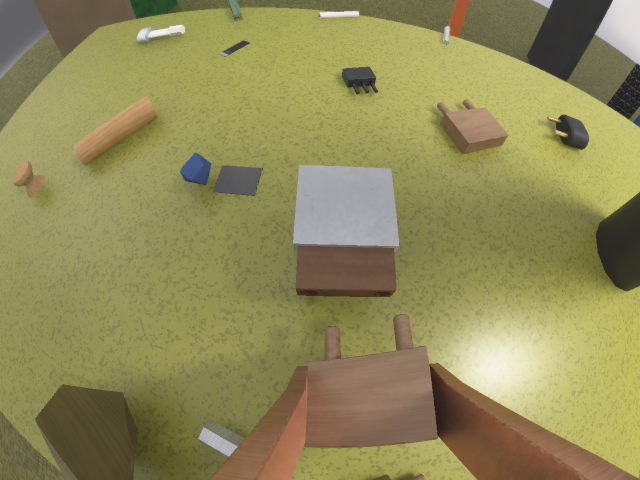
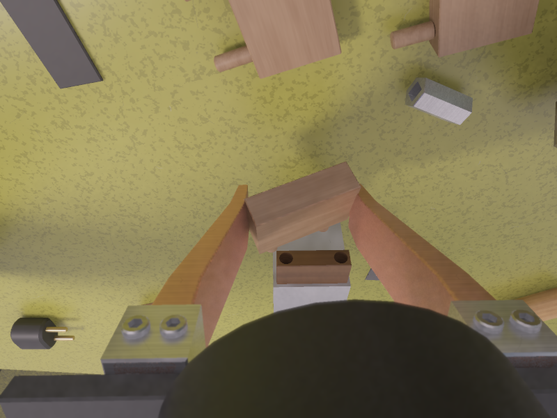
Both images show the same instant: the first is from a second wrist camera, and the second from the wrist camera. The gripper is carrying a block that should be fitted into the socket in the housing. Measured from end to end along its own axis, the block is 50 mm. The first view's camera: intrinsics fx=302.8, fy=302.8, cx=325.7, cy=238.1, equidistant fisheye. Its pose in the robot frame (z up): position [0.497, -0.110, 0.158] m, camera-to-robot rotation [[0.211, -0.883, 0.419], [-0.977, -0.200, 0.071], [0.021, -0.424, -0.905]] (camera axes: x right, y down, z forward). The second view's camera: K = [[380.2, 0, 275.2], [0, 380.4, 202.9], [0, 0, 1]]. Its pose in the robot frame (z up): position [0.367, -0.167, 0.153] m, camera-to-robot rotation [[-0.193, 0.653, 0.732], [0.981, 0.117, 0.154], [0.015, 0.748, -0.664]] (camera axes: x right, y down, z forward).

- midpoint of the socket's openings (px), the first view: (345, 293)
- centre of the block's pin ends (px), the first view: (365, 323)
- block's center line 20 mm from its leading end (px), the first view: (368, 369)
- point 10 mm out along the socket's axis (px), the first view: (345, 318)
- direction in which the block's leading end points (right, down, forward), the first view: [0.01, -0.76, 0.65]
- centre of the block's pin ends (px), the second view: (297, 236)
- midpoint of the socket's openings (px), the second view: (313, 257)
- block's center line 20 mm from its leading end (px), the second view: (299, 221)
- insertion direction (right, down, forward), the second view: [0.00, 0.66, 0.75]
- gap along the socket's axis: 10.9 mm
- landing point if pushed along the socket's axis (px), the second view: (296, 248)
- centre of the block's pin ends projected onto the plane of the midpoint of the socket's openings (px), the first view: (365, 297)
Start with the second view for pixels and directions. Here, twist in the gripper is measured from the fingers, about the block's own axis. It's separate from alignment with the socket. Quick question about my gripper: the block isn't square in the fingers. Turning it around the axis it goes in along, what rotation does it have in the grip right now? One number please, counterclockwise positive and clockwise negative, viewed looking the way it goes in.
22°
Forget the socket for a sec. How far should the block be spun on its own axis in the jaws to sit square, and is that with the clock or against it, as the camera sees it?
22 degrees with the clock
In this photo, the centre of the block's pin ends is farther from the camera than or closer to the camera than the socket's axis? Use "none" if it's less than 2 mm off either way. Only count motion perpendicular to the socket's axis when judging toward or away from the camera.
farther
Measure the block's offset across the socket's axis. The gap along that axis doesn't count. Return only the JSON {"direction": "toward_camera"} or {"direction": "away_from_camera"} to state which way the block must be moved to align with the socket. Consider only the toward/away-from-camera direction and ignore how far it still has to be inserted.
{"direction": "toward_camera"}
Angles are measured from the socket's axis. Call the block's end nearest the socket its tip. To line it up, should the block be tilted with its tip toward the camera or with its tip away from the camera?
Tilt it 16° with its tip toward the camera.
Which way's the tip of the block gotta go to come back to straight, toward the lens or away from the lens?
Toward
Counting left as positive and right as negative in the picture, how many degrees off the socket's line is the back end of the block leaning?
-2°
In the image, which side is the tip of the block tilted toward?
Left
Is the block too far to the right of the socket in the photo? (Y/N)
N
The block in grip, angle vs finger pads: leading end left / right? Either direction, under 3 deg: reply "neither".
neither
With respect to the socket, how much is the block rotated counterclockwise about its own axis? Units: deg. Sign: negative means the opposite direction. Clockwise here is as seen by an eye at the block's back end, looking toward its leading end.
22
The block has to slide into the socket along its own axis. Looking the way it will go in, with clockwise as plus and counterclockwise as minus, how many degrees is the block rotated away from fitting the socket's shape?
-22°
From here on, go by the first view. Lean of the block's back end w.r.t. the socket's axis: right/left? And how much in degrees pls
2 deg right
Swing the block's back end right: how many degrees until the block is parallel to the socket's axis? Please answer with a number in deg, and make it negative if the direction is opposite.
-2
